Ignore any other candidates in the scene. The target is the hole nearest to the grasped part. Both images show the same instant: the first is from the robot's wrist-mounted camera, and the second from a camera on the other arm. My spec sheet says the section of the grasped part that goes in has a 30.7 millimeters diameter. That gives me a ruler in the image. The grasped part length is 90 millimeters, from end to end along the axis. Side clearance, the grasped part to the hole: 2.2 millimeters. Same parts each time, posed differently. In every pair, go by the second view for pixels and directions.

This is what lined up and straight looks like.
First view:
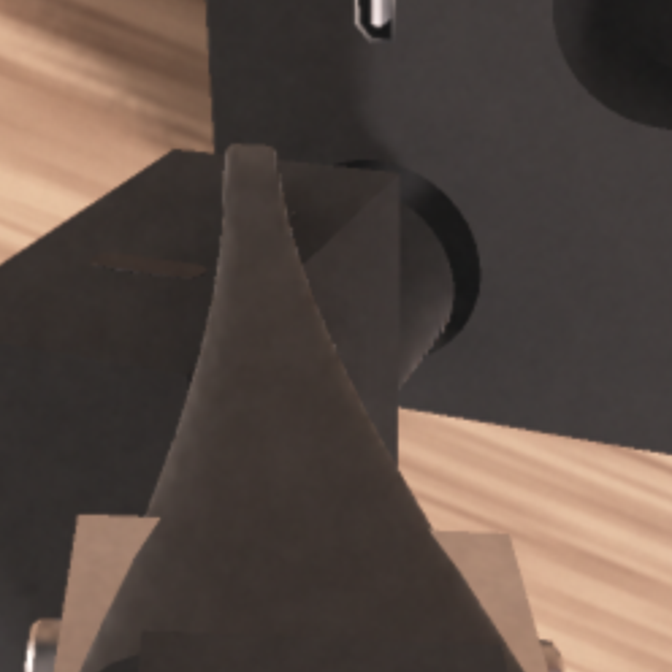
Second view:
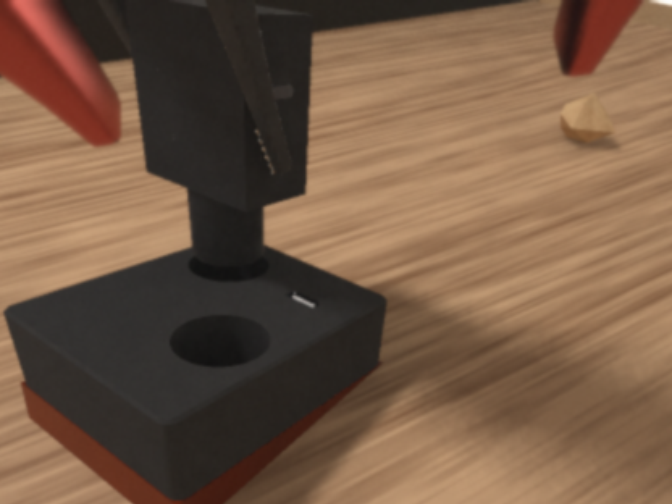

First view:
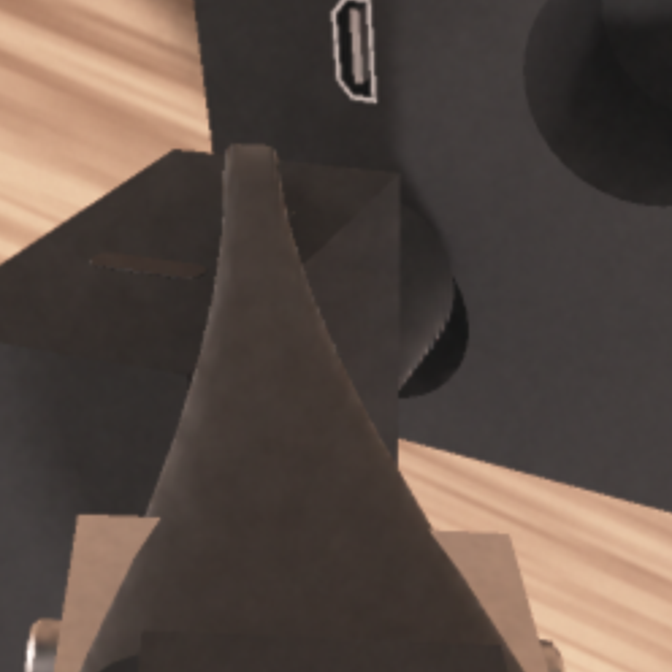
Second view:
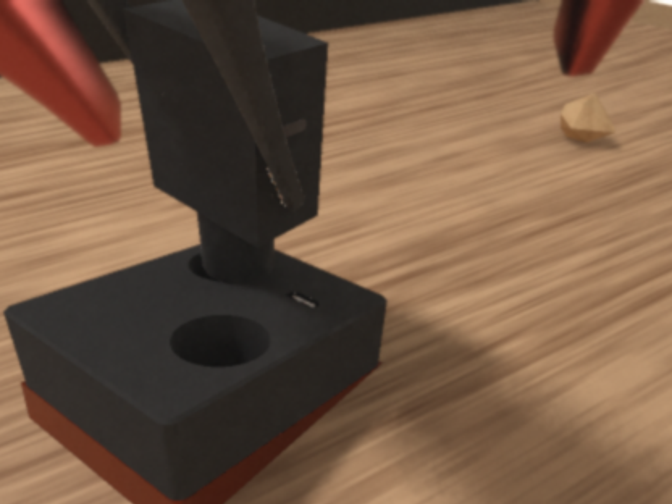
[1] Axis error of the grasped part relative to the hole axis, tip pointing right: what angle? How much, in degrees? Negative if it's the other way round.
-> 1
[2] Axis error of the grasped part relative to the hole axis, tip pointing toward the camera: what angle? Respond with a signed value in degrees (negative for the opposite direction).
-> -10
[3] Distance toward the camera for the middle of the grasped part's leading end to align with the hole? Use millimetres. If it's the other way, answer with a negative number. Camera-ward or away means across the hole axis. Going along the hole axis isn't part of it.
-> -5.9
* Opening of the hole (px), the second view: (229, 264)
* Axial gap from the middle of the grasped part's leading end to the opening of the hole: 2.8 mm
